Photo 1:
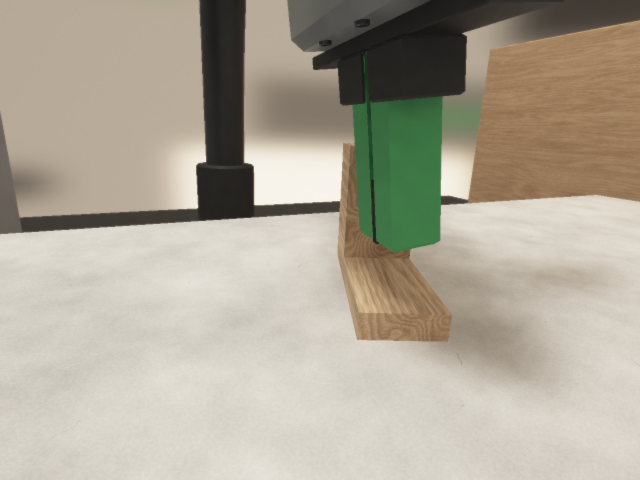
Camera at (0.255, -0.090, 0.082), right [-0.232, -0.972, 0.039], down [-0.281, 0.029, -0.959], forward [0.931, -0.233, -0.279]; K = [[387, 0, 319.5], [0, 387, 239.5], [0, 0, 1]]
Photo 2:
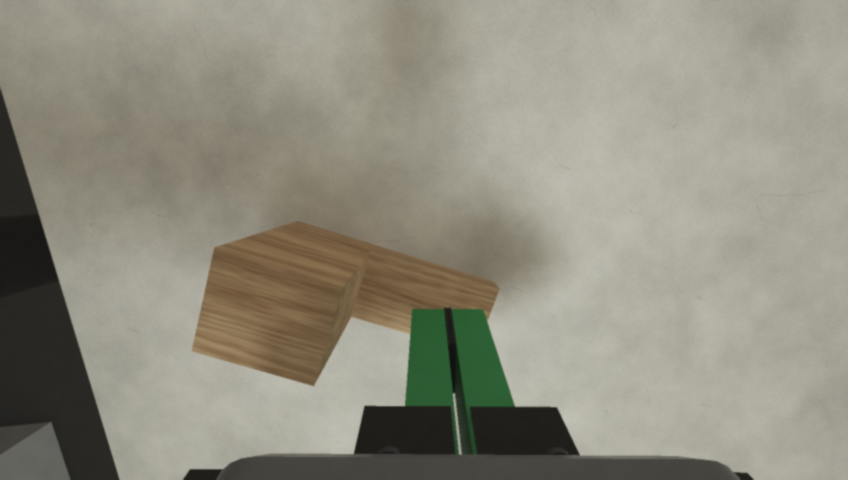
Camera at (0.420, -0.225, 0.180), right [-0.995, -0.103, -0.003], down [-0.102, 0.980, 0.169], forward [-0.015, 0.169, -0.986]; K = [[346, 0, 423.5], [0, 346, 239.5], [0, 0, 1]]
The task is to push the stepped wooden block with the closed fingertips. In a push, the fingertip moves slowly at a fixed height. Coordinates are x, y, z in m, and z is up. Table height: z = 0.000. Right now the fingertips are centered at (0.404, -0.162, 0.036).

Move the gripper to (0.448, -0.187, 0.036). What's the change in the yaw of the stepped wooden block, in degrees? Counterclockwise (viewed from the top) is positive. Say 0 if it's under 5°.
17
